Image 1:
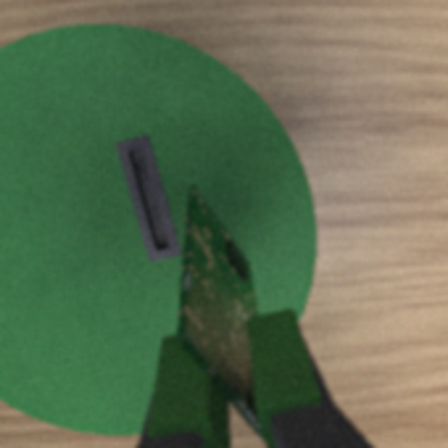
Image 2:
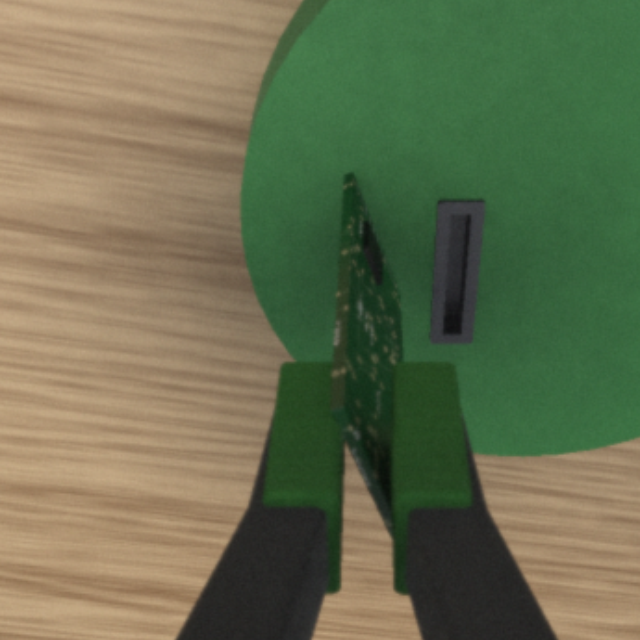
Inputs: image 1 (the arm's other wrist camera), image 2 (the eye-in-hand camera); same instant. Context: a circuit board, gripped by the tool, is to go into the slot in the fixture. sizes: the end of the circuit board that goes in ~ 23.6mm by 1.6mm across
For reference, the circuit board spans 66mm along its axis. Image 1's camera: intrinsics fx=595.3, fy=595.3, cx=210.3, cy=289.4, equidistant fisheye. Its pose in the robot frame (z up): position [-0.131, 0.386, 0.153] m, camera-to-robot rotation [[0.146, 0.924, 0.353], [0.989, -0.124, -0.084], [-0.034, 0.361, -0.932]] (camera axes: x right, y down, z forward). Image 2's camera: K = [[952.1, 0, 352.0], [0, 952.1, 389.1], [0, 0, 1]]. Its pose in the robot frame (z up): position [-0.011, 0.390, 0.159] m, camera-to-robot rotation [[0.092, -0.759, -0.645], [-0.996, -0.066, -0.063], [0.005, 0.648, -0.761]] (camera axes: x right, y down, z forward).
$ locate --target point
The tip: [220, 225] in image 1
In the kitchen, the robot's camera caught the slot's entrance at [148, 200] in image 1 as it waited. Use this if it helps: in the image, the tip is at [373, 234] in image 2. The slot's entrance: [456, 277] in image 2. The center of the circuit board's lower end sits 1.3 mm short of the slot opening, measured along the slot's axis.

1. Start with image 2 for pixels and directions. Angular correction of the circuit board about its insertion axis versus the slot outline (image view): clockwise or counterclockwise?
clockwise

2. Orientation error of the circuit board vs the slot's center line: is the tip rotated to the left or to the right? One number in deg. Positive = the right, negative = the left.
0

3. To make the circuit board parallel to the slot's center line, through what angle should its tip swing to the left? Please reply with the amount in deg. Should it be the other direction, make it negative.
0

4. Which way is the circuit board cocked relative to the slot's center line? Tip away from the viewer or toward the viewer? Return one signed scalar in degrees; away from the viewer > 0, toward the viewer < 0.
6

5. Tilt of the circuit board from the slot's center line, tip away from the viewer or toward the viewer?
away

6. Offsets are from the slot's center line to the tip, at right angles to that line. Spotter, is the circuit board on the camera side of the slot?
Yes

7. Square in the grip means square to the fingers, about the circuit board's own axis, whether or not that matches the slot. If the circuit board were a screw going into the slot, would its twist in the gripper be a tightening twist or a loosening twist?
It would be a loosening twist of 20 degrees.

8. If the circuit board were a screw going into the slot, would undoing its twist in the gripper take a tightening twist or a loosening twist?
It would take a tightening twist of 20 degrees.

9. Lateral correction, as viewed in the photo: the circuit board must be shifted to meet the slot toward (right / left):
Right

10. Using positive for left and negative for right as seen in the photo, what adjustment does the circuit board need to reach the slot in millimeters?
-13.6 mm

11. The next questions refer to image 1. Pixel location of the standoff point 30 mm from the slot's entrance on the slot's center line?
[127, 235]

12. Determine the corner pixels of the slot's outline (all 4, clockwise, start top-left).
[127, 150], [141, 146], [170, 248], [156, 251]

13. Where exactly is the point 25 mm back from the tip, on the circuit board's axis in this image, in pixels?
[223, 270]

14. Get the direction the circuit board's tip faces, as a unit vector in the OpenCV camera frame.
[-0.01, -0.45, 0.89]

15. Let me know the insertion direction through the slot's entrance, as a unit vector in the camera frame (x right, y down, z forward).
[0.03, -0.36, 0.93]

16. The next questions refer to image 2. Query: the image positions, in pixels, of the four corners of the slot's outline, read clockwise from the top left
[450, 214], [471, 214], [461, 334], [442, 334]

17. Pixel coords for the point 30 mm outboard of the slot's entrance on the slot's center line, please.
[473, 386]

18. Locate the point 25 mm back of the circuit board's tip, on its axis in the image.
[373, 307]

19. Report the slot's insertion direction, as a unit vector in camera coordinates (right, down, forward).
[-0.01, -0.65, 0.76]

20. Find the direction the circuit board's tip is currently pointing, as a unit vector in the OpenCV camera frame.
[0.02, -0.57, 0.82]

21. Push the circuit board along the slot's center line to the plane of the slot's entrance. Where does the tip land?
[372, 230]

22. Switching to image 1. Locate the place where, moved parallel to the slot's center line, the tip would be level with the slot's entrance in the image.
[220, 224]

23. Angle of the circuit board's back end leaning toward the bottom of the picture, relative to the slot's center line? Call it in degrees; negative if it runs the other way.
5
